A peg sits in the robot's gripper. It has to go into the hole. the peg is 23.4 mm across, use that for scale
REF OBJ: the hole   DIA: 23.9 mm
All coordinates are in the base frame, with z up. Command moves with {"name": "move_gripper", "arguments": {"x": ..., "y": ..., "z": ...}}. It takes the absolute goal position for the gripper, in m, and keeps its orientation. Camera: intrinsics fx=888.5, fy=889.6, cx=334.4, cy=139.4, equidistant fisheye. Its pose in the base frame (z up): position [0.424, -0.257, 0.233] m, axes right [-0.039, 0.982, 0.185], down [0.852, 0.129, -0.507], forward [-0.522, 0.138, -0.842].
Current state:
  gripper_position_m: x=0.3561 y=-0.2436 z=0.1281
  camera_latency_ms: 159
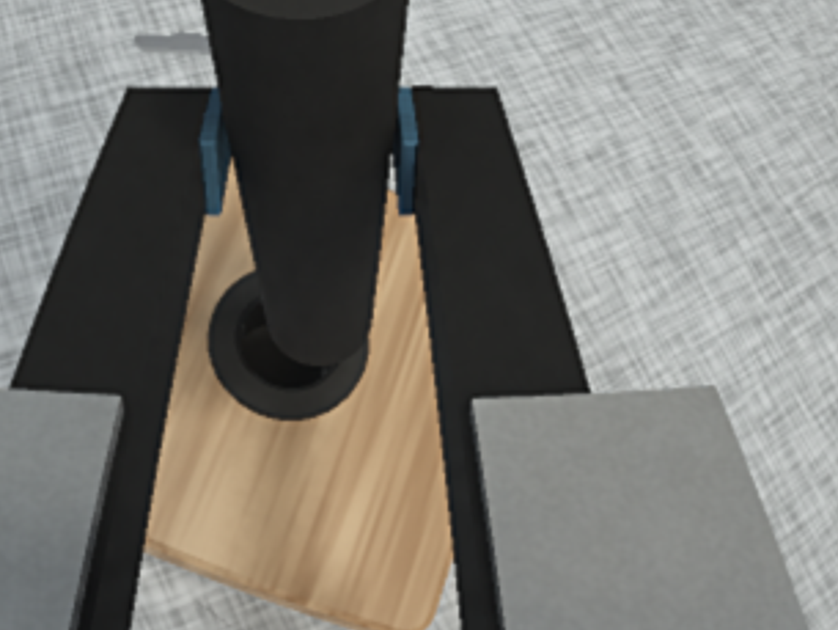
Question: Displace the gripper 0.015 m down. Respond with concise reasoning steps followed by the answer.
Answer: Now at x=0.3561 y=-0.2436 z=0.1281
Move by x=0.0000 y=0.0000 z=-0.0150
x: 0.3561 + 0.0000 = 0.3561
y: -0.2436 + 0.0000 = -0.2436
z: 0.1281 - 0.0150 = 0.1131
Final answer: {"name": "move_gripper", "arguments": {"x": 0.3561, "y": -0.2436, "z": 0.1131}}
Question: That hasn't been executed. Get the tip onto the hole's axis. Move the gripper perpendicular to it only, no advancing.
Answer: {"name": "move_gripper", "arguments": {"x": 0.3552, "y": -0.2473, "z": 0.1281}}
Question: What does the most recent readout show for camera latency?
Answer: 159 ms
